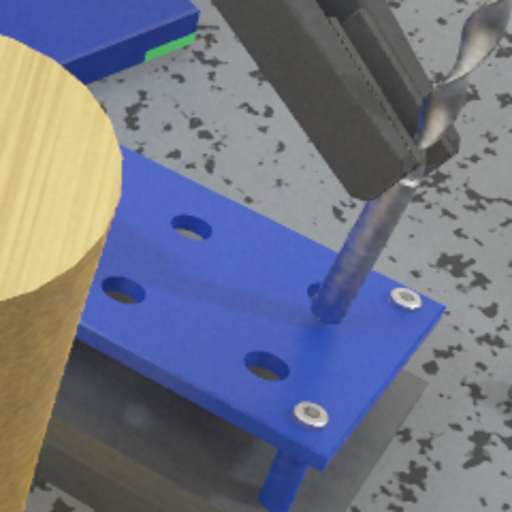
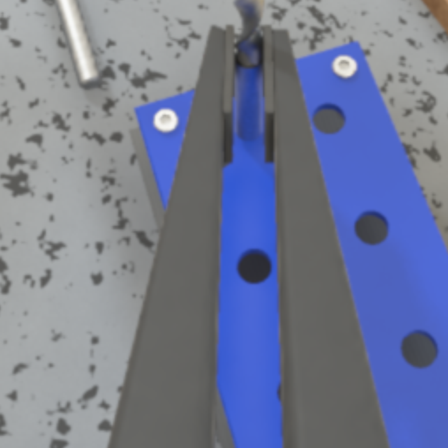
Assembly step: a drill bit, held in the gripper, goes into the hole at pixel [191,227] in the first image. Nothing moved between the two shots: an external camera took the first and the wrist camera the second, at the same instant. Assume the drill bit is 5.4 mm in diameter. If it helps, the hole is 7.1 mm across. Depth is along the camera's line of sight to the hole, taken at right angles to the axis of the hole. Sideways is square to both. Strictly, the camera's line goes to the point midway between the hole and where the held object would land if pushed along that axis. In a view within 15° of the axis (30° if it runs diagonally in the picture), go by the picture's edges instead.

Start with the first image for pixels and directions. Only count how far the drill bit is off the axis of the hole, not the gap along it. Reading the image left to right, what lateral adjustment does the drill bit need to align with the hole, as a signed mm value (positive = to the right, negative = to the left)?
-24.3 mm
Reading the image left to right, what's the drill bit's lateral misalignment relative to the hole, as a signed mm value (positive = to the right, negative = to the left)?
+24.3 mm
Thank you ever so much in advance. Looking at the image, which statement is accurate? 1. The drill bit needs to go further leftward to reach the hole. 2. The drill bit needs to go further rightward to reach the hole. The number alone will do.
1
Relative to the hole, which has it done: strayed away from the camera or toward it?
toward
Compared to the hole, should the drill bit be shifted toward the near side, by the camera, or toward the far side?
Toward the far side, 13.5 mm.
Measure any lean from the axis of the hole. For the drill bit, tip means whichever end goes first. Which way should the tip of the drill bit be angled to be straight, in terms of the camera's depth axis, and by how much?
Toward the camera, 4°
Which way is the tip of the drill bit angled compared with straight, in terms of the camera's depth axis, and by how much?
Away from the camera, 4°
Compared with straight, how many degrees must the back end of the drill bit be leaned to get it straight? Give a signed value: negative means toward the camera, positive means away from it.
+4°
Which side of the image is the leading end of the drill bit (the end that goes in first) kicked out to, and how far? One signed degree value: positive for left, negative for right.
5°
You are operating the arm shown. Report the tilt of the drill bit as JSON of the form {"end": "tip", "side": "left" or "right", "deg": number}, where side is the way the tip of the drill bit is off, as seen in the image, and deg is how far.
{"end": "tip", "side": "left", "deg": 5}
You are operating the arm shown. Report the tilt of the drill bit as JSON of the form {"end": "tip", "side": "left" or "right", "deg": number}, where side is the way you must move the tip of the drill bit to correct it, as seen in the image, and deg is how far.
{"end": "tip", "side": "right", "deg": 5}
